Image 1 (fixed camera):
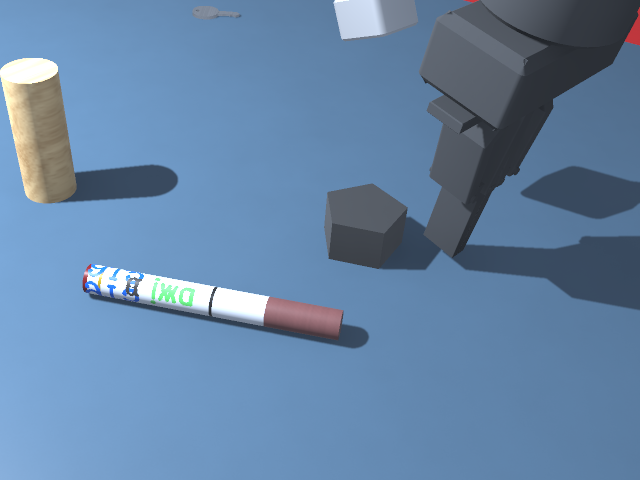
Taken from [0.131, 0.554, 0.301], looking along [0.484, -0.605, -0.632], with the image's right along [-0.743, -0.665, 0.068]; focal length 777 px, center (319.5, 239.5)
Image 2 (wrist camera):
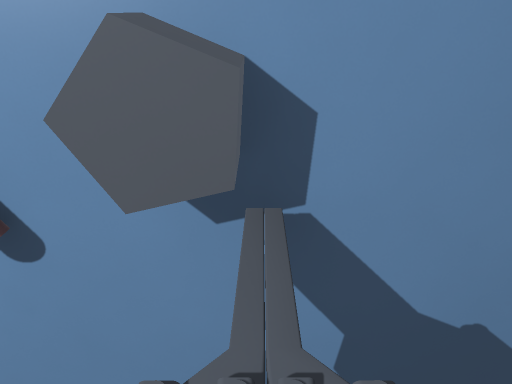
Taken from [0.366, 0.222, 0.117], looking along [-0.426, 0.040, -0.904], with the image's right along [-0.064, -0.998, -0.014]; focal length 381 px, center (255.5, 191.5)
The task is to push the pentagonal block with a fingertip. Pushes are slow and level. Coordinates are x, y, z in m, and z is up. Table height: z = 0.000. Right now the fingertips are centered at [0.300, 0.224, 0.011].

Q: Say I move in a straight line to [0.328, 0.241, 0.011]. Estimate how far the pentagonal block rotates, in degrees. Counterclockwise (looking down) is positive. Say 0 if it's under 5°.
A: 0
